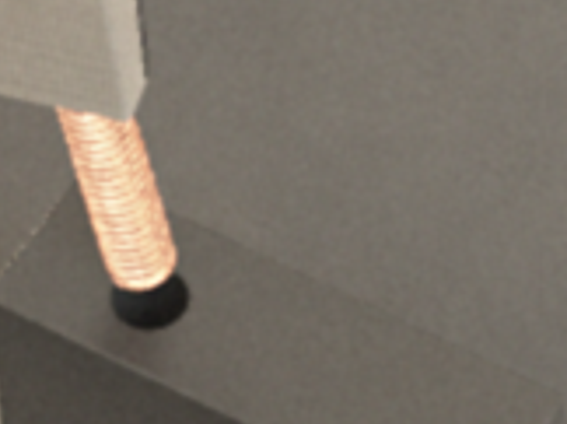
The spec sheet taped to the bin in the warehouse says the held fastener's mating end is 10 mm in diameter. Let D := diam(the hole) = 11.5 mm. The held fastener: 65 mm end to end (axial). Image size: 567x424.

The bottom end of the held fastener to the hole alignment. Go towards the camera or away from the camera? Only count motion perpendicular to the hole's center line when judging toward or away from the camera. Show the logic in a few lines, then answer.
Lower end at (142, 263), hole at (150, 297)
Gap along the axis ≈ 4.3 mm
Pushed straight in, it lands at (143, 281)
Its miss has a component of 16.7 px away from the camera
Scale that way ≈ 5.66 px/mm
Offset = 16.7 / 5.66 = 3.0 mm
Answer: Towards

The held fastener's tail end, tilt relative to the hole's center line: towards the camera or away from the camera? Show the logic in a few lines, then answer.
Lower end at (142, 263)
20 mm back along its center line: (114, 172)
If it were straight, that would be at (136, 177)
The difference has a component of 8.4 px away from the camera
At about 5.72 px/mm, that's 8.4 / 5.72 = 1.5 mm
Its tail end leans asin(1.5 / 20) = 4° that way, so its lower end points towards the camera
Answer: Away

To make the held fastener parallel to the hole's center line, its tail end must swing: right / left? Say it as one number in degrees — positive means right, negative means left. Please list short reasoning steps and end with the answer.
Lower end at (142, 263)
20 mm back along its center line: (114, 172)
If it were straight, that would be at (136, 177)
The difference has a component of 22.2 px left
At about 7.27 px/mm, that's 22.2 / 7.27 = 3.1 mm
Its tail end leans asin(3.1 / 20) = 9° that way, so its lower end points right
Answer: +9

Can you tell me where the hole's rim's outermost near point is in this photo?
(152, 330)

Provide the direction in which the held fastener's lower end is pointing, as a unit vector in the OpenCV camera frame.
[0.15, 0.66, 0.74]

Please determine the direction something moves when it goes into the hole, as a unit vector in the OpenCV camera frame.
[-0.01, 0.62, 0.78]

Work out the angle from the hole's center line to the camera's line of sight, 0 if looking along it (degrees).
36°
